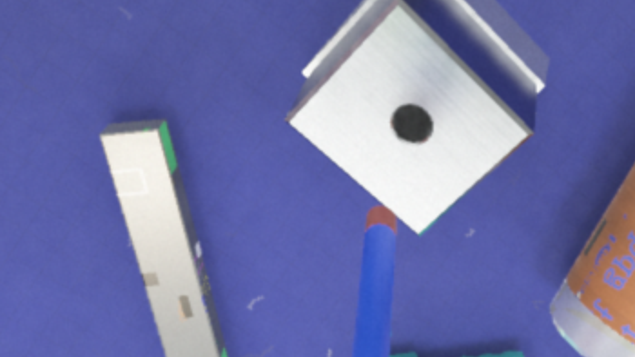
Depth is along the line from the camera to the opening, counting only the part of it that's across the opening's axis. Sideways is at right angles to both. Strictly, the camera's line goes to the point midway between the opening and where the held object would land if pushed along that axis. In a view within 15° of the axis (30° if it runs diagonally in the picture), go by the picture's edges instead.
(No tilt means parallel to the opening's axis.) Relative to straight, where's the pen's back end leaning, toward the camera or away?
It's leaning toward the camera.

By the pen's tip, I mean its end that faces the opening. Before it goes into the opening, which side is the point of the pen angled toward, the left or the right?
It's angled toward the left.

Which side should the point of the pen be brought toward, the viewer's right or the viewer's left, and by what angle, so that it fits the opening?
The viewer's right, 5.8°

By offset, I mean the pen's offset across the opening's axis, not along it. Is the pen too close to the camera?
No.

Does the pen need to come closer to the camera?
Yes.
